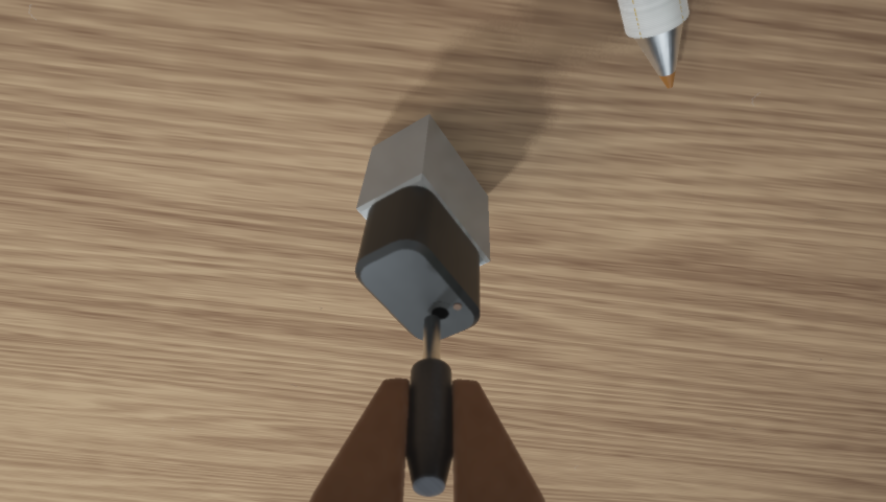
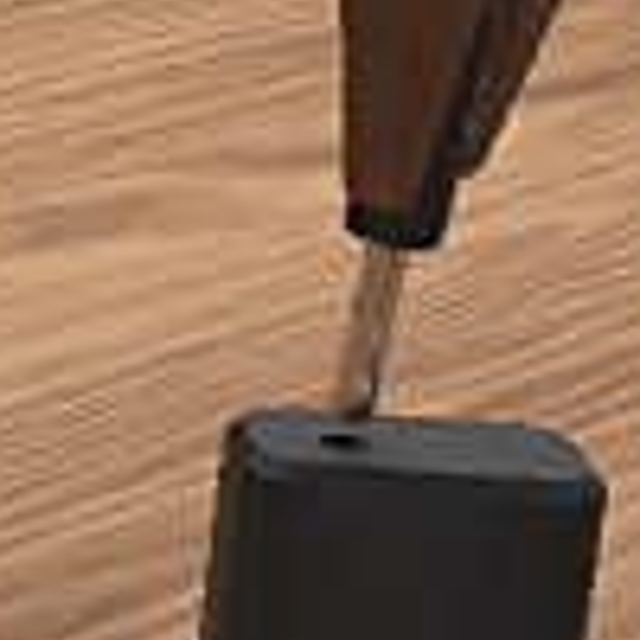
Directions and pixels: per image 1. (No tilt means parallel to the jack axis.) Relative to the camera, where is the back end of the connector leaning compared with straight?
Toward the camera

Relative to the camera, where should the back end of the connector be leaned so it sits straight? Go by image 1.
Away from the camera

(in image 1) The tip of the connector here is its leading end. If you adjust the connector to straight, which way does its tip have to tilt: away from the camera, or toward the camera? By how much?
Toward the camera, 7 degrees

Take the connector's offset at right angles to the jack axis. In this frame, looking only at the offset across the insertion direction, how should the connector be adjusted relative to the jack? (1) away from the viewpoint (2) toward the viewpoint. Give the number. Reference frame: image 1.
2

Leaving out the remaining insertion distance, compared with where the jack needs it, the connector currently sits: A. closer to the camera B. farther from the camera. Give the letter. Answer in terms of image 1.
B

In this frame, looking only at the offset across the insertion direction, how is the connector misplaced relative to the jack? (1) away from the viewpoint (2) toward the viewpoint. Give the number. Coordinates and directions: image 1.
1

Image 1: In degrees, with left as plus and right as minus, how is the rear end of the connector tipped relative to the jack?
-2°

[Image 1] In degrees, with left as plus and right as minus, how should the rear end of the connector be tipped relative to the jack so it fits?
+2°

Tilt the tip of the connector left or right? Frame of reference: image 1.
Right

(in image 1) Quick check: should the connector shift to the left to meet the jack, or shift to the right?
It should shift to the right.

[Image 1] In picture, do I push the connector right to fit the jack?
Yes

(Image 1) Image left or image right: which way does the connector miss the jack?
Image left
